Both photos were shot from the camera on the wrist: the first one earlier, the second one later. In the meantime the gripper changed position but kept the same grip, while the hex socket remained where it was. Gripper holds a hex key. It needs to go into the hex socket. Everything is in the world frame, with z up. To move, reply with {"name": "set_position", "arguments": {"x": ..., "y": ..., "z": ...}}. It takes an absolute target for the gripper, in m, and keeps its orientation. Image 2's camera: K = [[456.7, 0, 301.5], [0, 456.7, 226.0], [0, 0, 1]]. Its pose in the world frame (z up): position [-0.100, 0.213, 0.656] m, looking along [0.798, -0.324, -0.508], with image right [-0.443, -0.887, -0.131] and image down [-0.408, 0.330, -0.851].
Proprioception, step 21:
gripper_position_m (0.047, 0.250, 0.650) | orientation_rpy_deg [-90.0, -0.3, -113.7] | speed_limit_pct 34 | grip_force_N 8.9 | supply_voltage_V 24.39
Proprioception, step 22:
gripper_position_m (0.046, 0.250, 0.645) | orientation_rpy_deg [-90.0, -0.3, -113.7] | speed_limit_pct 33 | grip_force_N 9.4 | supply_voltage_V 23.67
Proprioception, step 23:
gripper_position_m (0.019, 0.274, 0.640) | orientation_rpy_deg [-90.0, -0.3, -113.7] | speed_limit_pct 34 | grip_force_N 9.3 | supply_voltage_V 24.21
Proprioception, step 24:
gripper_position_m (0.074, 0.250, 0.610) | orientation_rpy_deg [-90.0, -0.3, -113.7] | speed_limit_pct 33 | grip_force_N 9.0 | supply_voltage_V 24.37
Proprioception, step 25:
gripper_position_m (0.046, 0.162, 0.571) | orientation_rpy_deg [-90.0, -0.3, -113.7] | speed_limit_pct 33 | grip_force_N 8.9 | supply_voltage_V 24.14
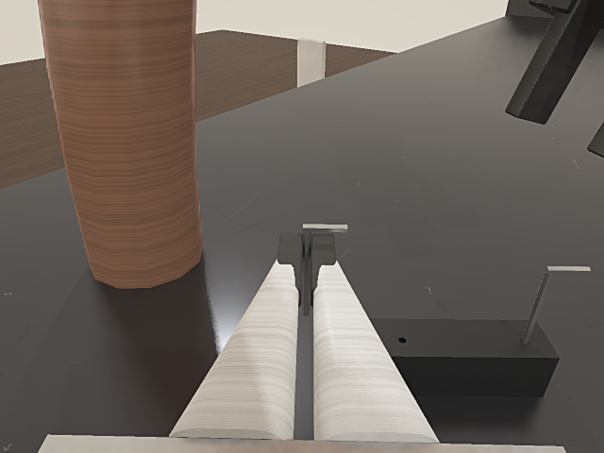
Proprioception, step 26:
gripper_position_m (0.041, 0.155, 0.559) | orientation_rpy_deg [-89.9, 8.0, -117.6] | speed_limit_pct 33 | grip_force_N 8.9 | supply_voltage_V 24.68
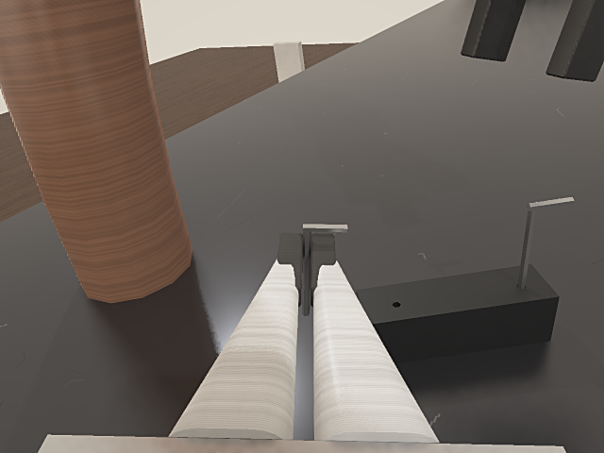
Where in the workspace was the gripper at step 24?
(0.074, 0.250, 0.610)

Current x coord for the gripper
0.041 m

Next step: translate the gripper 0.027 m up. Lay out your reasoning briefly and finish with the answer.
Now at (0.041, 0.155, 0.559)
Move by (0.000, 0.000, 0.027)
x: 0.041 + 0.000 = 0.041
y: 0.155 + 0.000 = 0.155
z: 0.559 + 0.027 = 0.586
Answer: {"name": "set_position", "arguments": {"x": 0.041, "y": 0.155, "z": 0.586}}
